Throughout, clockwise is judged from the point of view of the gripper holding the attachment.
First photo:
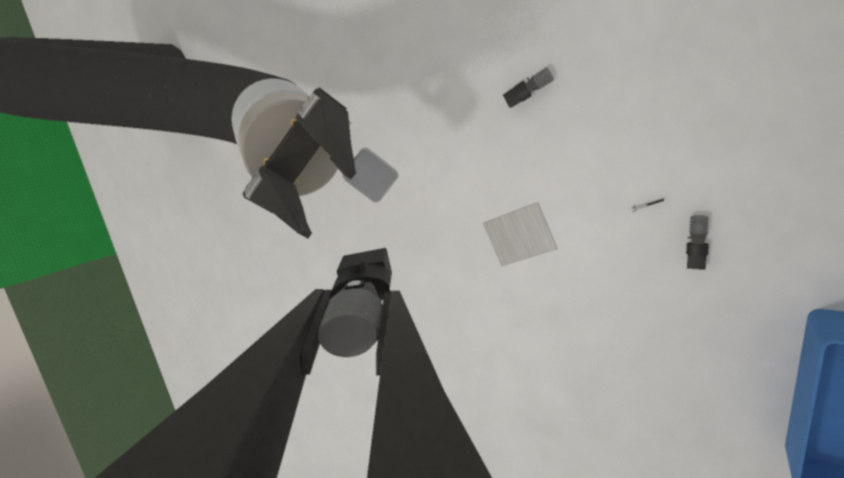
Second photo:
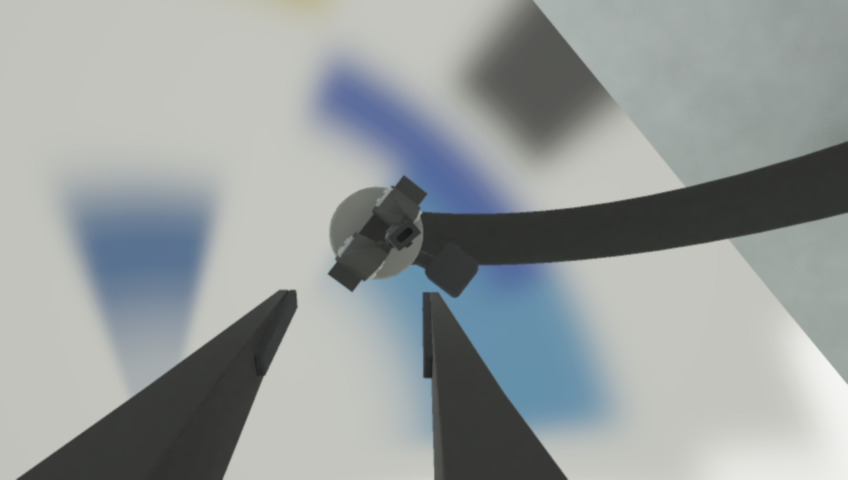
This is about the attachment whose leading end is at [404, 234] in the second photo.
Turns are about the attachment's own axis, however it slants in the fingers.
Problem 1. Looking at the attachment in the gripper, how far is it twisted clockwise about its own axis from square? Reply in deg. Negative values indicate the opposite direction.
-13
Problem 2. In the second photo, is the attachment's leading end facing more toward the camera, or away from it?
Toward
